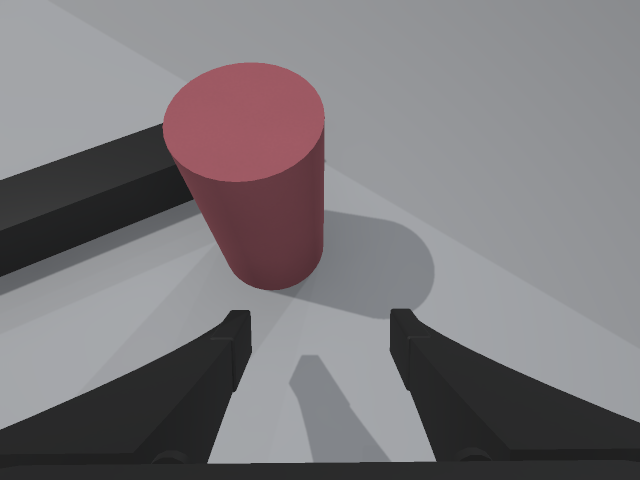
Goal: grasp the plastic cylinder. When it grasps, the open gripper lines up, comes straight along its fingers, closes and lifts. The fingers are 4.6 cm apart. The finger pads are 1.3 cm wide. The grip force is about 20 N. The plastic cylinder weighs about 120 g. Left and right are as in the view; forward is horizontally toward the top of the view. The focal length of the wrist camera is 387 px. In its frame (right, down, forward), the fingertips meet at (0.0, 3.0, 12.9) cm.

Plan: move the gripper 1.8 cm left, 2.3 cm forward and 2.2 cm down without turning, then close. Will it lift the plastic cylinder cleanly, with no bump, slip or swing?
No
